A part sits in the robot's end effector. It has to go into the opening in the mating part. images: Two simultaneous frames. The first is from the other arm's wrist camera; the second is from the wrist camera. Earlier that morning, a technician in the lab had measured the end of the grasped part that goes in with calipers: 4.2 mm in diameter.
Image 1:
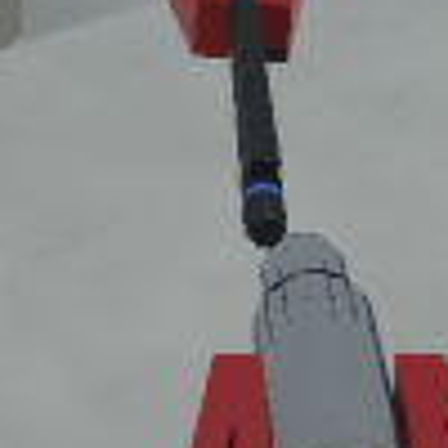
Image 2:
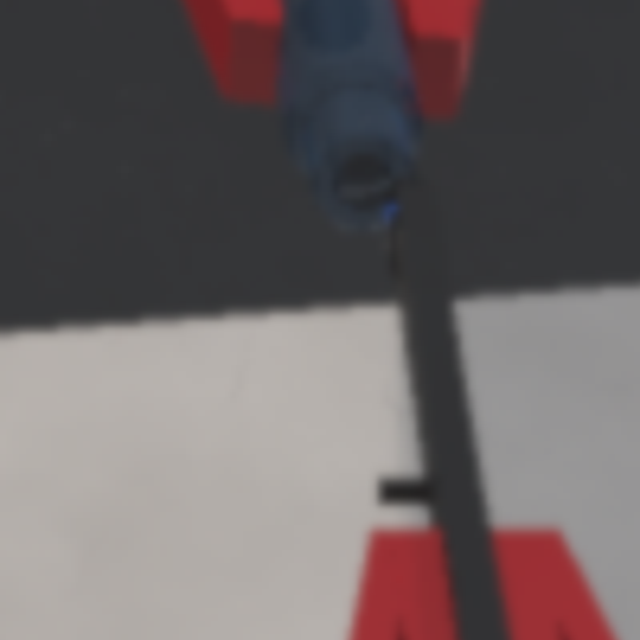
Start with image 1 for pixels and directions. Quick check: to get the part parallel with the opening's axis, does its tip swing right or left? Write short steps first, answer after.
Tip at [266, 233]
30 mm back along its center line: [246, 53]
If it were straight, that would be at [237, 53]
The difference has a component of 9.0 px right
At about 8.73 px/mm, that's 9.0 / 8.73 = 1.0 mm
Its tail end leans asin(1.0 / 30) = 2° that way, so its tip points left
Answer: Right
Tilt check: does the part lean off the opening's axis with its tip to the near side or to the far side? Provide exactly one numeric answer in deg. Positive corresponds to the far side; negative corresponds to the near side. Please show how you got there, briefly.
Tip at [266, 233]
30 mm back along its center line: [246, 53]
If it were straight, that would be at [237, 53]
The difference has a component of 1.6 px to the far side
At about 8.69 px/mm, that's 1.6 / 8.69 = 0.2 mm
Its tail end leans asin(0.2 / 30) = 0° that way
Answer: 0
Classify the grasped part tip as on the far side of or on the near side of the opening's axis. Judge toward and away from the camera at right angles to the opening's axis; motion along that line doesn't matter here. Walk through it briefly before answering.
Image 1: tip at [266, 233], opening at [303, 272]
Image 2: tip at [409, 194], opening at [363, 182]
Let g be the gap along the axis, d the offset away from image 1's camera, and s the offset to the right in image 1
s ≈ -2.8 mm
In image 1 it looks 3.6 mm out along the axis: 0.59 g - 0.81 d - 0.01 s = 3.6
In image 2 it looks 1.3 mm out along the axis: 0.53 g + 0.77 d - 0.35 s = 1.3
Solving: g = 3.4 mm, d = -1.9 mm
Answer: Near side
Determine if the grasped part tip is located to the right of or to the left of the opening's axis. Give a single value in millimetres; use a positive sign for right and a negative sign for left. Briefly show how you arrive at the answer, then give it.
Tip at [266, 233], opening at [303, 272]
Gap along the axis ≈ 3.4 mm
Pushed straight in, it lands at [270, 258]
Its miss has a component of 29.5 px left
Scale that way ≈ 10.71 px/mm
Offset = 29.5 / 10.71 = 2.8 mm
Answer: -2.8
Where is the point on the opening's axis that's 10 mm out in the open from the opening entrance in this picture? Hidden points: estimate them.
[289, 201]
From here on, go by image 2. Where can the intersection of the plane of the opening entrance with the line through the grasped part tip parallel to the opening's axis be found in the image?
[404, 167]
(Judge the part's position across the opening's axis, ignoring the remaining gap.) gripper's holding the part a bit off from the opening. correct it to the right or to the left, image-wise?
to the left
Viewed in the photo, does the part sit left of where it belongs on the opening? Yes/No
No
